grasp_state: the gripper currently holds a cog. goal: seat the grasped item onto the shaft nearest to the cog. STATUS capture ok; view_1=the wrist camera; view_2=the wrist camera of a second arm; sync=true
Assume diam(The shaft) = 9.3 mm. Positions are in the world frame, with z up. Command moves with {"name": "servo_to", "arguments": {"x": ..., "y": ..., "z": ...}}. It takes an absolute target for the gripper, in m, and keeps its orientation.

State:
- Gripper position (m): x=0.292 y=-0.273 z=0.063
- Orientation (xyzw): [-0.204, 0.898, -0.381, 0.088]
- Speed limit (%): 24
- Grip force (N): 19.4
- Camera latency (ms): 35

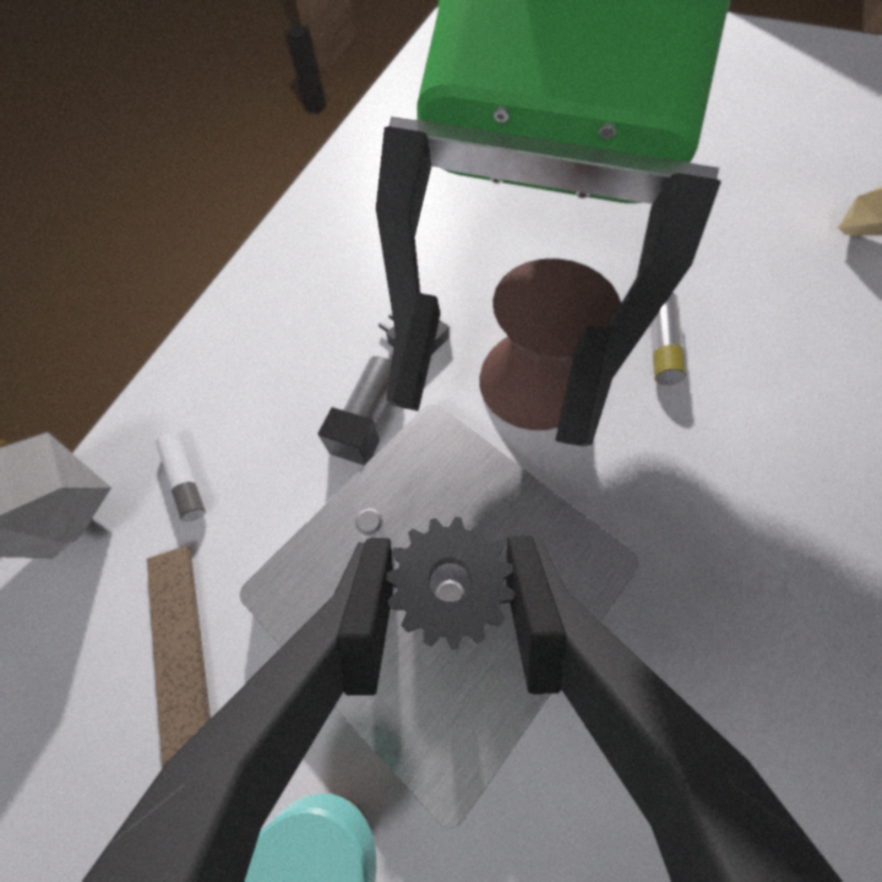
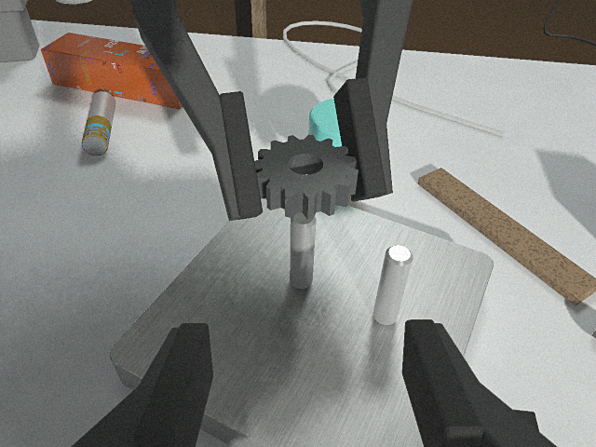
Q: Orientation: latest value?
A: [-0.204, 0.898, -0.381, 0.088]
